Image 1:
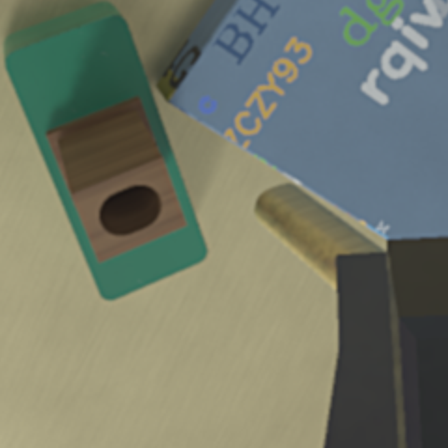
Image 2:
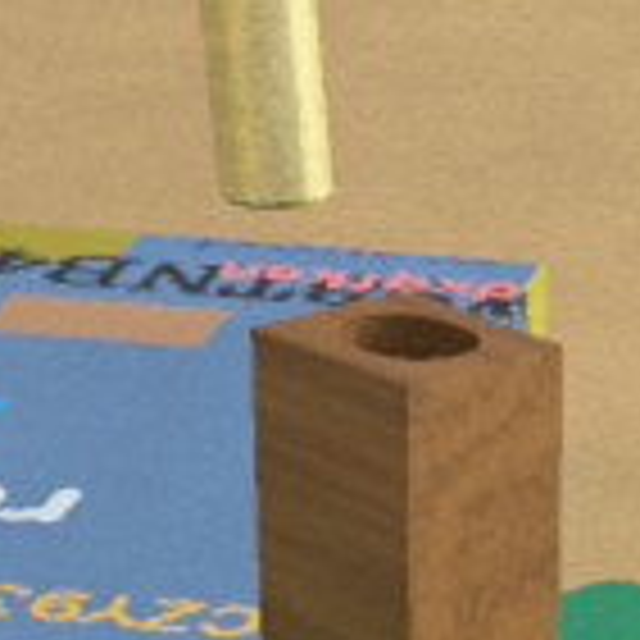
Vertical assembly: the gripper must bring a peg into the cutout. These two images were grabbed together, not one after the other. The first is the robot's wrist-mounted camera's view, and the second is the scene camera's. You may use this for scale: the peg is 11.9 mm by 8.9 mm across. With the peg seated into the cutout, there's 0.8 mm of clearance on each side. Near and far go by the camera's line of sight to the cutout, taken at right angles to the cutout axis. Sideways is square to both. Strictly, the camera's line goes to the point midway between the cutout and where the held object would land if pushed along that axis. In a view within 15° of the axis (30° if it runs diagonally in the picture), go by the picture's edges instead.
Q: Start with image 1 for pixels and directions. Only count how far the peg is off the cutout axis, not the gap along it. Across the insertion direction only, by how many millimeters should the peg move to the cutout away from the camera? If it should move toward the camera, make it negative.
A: -16 mm
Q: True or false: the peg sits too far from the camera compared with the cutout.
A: True
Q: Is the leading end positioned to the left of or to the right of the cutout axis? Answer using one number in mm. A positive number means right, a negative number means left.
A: 28
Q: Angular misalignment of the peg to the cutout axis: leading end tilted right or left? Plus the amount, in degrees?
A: 7° left
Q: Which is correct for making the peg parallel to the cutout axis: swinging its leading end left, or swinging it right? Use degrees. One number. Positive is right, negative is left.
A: 7
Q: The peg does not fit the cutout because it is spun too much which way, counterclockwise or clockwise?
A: clockwise
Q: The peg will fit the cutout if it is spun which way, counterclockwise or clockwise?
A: counterclockwise
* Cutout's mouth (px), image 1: [130, 210]
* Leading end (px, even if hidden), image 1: [277, 202]
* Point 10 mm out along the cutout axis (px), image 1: [139, 231]
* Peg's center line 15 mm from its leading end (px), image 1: [310, 229]
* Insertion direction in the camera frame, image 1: [-0.29, -0.25, 0.92]
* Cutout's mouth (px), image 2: [406, 336]
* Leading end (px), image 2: [276, 201]
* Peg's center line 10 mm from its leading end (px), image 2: [265, 87]
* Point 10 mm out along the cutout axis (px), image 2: [405, 217]
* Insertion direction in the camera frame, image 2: [-0.03, 0.87, 0.49]
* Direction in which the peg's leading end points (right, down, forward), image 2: [0.06, 0.91, 0.40]
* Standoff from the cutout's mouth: 3 mm
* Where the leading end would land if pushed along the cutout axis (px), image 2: [277, 235]
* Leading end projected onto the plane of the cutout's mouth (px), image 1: [272, 197]
